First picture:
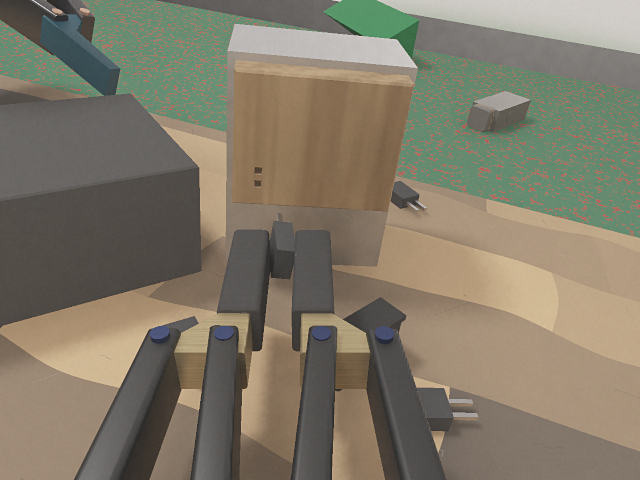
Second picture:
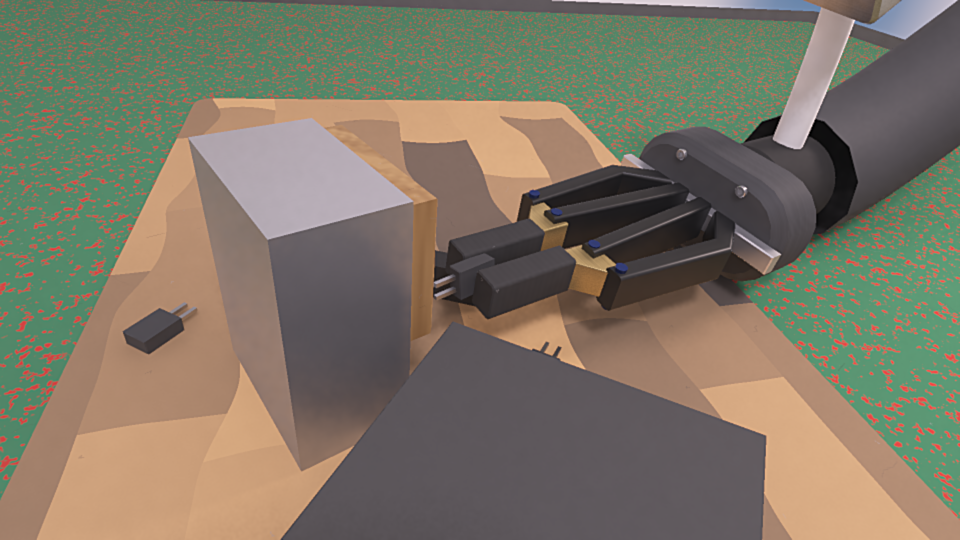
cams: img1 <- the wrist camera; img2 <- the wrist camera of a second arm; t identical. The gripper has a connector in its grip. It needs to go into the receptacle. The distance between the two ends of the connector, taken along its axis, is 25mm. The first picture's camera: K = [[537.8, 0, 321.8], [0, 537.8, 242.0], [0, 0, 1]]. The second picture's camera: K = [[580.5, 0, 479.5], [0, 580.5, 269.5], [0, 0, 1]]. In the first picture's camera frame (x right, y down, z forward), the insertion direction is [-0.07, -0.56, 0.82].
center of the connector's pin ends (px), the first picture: (278, 221)
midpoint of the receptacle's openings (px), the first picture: (258, 177)
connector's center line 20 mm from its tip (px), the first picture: (282, 255)
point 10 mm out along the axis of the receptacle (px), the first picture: (257, 191)
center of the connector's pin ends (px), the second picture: (435, 291)
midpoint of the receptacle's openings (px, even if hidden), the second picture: (418, 289)
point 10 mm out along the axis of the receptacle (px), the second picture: (444, 280)
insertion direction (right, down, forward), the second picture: [-0.80, 0.29, -0.53]
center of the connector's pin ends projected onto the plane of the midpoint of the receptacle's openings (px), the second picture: (405, 302)
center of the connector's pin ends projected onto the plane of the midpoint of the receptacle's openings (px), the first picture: (277, 204)

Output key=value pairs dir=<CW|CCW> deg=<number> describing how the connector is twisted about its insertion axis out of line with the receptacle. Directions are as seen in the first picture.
dir=CW deg=6

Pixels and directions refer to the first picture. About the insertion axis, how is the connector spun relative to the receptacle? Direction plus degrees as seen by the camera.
CW 6°

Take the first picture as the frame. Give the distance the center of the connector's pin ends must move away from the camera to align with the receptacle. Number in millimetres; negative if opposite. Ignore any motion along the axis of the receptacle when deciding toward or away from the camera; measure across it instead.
-10.4

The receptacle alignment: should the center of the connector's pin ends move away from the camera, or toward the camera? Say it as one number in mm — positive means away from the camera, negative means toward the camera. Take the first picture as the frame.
-10.4

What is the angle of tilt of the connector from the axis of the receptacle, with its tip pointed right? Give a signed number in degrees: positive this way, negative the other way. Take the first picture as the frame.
-4

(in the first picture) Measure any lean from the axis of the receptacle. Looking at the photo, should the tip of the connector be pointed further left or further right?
It should be pointed further right.

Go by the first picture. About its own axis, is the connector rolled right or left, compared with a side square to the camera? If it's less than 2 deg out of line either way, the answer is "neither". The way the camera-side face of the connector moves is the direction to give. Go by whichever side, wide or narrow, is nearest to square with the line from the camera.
right

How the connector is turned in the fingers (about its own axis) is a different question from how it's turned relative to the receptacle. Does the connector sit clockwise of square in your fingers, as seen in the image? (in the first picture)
Yes

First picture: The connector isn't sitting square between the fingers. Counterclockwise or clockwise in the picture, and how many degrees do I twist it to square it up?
Counterclockwise, 12°

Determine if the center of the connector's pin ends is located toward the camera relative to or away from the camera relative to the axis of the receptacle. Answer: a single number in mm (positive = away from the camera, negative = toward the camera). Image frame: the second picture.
12.4

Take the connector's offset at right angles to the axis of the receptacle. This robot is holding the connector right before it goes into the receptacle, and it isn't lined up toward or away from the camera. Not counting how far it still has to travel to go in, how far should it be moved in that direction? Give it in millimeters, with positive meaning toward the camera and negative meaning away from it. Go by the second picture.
+12.4 mm
